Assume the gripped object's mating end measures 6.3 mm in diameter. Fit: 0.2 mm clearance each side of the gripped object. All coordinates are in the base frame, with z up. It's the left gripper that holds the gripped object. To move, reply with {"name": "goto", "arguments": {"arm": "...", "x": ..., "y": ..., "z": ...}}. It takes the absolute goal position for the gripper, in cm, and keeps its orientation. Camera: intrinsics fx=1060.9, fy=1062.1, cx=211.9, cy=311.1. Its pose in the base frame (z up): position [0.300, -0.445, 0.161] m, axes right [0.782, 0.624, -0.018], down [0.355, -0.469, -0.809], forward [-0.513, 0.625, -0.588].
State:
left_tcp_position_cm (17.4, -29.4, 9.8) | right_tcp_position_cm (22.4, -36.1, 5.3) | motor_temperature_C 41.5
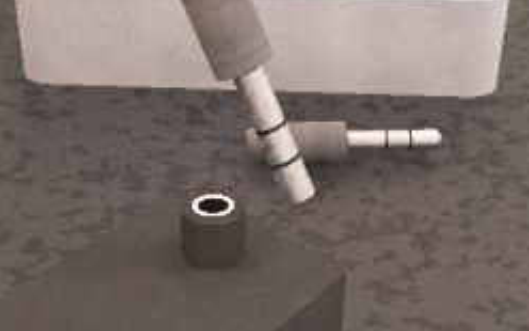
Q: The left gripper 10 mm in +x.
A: {"name": "goto", "arguments": {"arm": "left", "x": 18.4, "y": -29.4, "z": 9.8}}
